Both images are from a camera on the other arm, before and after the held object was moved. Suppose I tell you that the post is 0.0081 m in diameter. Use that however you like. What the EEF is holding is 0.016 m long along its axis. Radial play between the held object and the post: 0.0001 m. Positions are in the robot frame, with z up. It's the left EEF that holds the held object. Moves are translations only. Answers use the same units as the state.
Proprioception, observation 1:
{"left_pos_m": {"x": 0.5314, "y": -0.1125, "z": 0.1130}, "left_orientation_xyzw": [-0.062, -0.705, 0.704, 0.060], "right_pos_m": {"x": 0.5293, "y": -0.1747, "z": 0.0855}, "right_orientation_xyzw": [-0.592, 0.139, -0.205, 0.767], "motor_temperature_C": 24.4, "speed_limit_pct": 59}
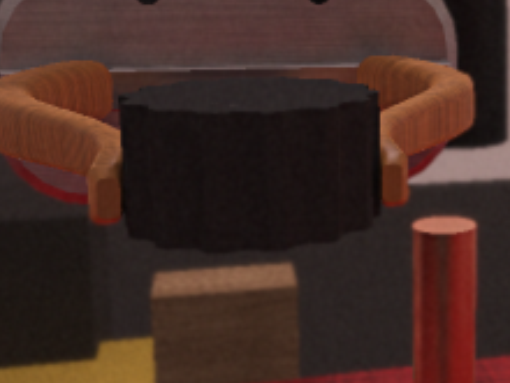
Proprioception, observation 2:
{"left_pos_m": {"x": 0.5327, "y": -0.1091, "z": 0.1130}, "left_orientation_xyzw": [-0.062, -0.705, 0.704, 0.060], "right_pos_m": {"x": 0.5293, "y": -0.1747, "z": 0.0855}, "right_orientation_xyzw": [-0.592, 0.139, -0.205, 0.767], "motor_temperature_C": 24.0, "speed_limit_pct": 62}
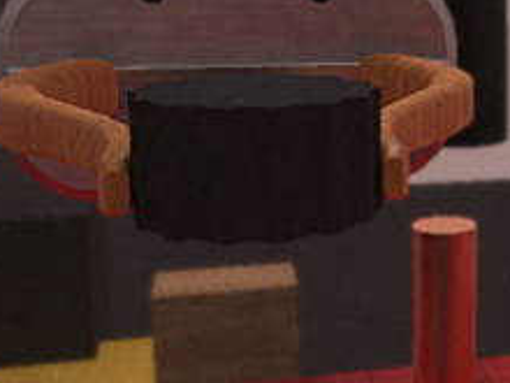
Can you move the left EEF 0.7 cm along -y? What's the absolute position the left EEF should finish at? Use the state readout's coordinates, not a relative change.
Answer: {"x": 0.5327, "y": -0.1161, "z": 0.1130}

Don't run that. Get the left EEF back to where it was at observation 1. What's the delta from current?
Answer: {"x": -0.0013, "y": -0.0034, "z": 0.0000}
